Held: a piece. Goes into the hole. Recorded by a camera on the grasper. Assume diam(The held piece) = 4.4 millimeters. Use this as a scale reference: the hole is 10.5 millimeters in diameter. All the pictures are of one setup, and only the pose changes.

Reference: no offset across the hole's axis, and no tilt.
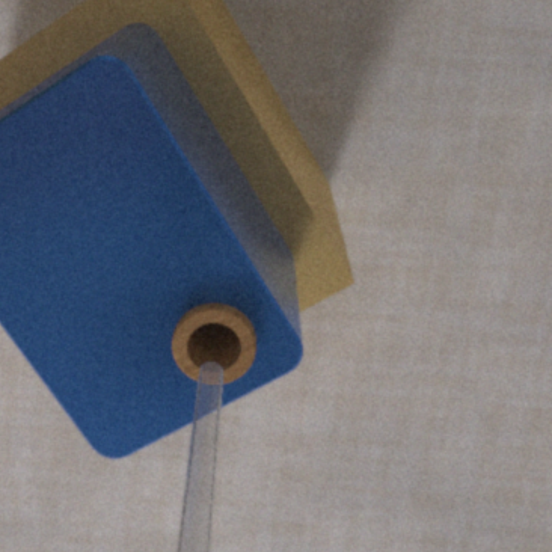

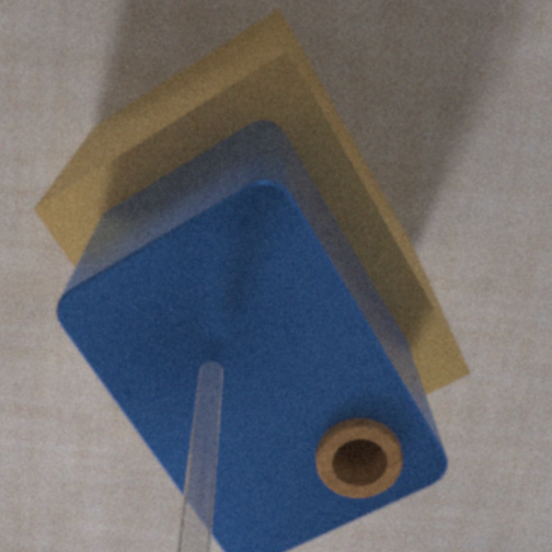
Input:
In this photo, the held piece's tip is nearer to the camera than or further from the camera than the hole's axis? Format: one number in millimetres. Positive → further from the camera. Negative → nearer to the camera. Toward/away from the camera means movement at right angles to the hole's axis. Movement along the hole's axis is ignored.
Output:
-22

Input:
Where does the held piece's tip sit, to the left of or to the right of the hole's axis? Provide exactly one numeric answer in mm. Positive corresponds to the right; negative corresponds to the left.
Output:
-26
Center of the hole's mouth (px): (359,462)
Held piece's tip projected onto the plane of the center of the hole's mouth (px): (212,366)
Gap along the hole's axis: 3 mm

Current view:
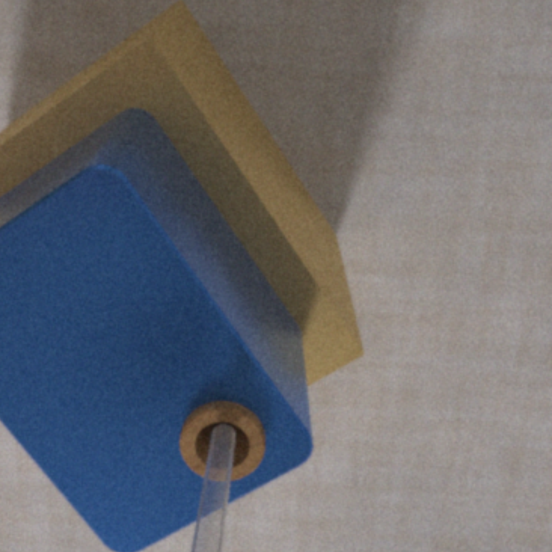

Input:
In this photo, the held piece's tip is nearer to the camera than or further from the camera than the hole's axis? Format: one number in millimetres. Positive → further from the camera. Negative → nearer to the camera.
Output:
-3

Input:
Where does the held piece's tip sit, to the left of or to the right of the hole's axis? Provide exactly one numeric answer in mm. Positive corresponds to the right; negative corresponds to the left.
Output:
0
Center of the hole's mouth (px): (222,445)
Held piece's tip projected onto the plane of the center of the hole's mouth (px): (223,431)
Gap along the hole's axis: 1 mm

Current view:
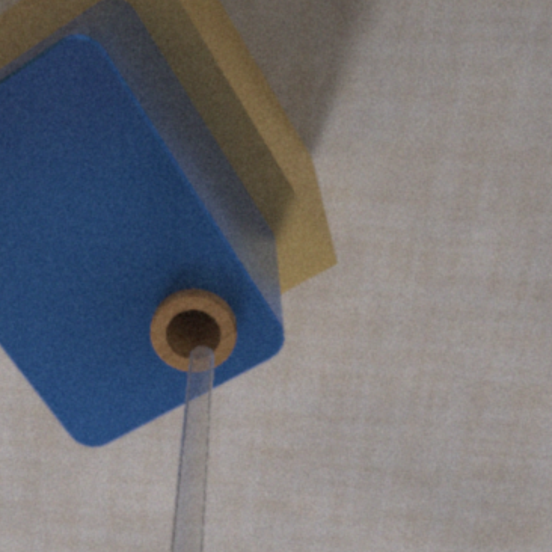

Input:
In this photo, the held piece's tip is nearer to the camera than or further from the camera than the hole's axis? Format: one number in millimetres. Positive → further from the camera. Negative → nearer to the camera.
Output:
0

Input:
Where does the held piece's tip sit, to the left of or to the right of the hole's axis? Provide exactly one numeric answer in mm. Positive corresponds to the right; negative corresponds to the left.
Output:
2
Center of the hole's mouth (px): (193,334)
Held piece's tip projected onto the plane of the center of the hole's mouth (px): (203,337)
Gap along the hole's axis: 8 mm

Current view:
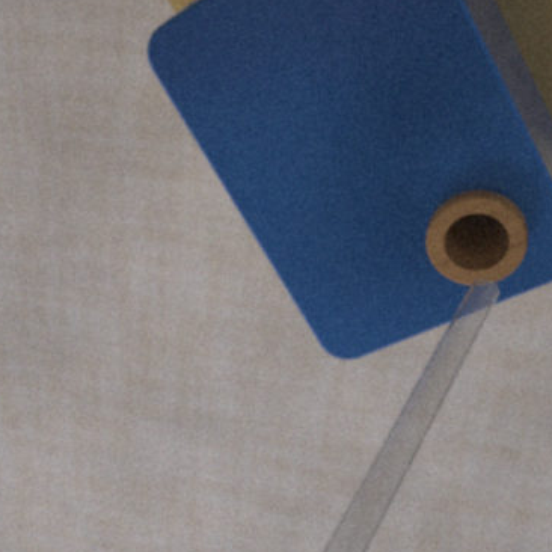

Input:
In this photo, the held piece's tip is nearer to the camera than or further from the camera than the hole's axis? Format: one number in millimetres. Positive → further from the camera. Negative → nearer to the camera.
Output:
3

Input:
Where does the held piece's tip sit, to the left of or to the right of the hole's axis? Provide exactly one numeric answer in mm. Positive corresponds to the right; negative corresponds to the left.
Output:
2
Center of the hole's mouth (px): (476,242)
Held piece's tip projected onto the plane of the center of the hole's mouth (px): (485,260)
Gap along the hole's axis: 11 mm

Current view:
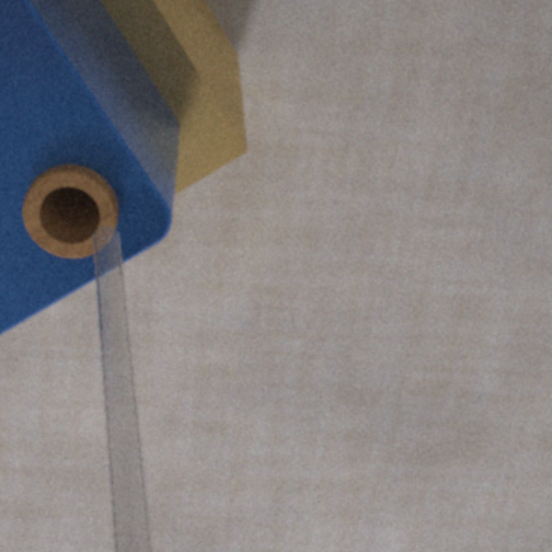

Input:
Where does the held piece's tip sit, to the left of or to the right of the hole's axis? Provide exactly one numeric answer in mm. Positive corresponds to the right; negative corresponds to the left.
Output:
7
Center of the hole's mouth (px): (69,215)
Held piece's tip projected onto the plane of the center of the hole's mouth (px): (109,224)
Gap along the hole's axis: 6 mm

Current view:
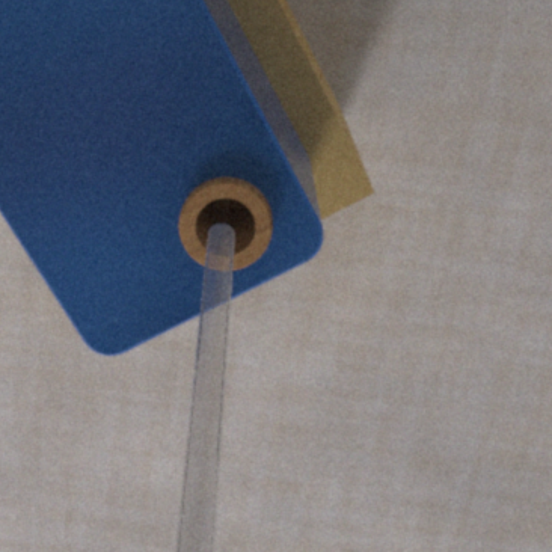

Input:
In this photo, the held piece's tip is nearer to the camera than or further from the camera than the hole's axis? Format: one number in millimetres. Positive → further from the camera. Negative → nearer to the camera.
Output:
-1

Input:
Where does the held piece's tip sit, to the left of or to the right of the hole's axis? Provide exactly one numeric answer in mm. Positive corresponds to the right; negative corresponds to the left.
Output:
-1
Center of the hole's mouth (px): (225,227)
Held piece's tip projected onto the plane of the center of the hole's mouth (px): (223,222)
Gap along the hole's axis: 7 mm

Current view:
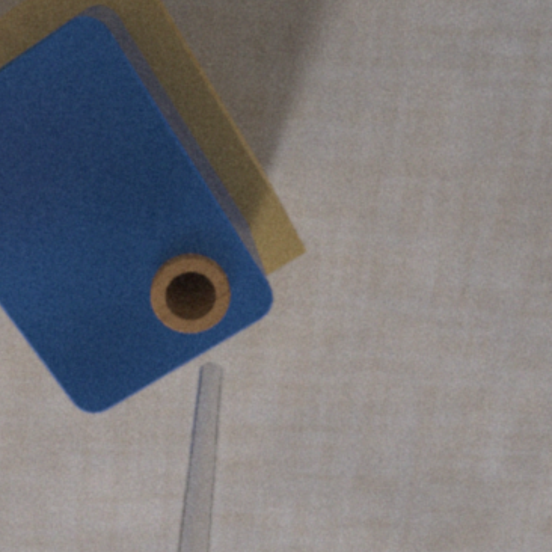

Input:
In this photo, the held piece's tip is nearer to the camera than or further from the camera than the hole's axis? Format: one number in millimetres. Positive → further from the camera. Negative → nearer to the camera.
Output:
7

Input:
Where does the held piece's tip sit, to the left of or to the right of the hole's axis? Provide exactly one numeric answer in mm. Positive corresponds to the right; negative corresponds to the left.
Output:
2
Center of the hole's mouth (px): (190,296)
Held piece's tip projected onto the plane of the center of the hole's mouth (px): (204,325)
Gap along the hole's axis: 24 mm
